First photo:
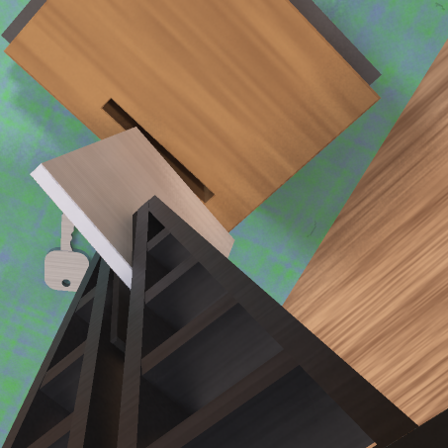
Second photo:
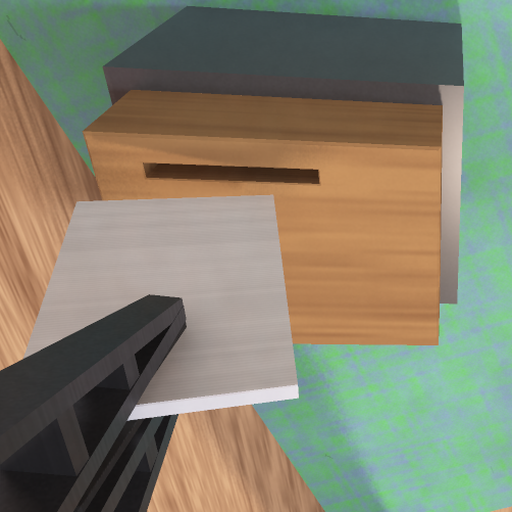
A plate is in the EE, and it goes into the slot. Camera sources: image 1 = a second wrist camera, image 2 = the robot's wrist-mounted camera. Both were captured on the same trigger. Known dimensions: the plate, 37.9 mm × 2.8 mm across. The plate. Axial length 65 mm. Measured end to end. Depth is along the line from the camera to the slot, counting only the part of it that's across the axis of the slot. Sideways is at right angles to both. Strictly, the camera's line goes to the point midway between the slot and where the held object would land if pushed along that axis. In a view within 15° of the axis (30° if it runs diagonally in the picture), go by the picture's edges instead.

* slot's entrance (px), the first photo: (159, 152)
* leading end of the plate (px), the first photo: (181, 186)
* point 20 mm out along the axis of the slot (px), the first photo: (156, 178)
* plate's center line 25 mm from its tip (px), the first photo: (161, 206)
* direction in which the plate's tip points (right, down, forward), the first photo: [0.24, -0.19, 0.95]
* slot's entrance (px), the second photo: (232, 174)
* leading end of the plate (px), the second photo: (180, 203)
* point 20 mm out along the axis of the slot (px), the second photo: (207, 214)
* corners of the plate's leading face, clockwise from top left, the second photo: (76, 201), (273, 194), (274, 205), (80, 213)
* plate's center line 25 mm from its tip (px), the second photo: (174, 264)
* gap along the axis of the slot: 13.6 mm
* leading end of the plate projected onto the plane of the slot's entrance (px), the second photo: (199, 176)
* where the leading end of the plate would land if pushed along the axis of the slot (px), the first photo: (181, 168)

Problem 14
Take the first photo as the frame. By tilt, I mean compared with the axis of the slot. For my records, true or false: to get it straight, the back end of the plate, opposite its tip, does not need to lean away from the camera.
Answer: False

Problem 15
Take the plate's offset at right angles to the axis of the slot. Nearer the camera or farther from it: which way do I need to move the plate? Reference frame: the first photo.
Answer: Nearer the camera.

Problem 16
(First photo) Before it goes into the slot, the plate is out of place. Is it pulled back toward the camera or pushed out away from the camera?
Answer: Pushed out

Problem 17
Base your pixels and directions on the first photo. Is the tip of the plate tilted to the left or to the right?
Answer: The tip is tilted to the right.

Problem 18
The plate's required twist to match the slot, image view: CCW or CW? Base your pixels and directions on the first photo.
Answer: CCW

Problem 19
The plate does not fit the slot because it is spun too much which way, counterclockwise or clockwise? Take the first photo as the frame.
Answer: clockwise
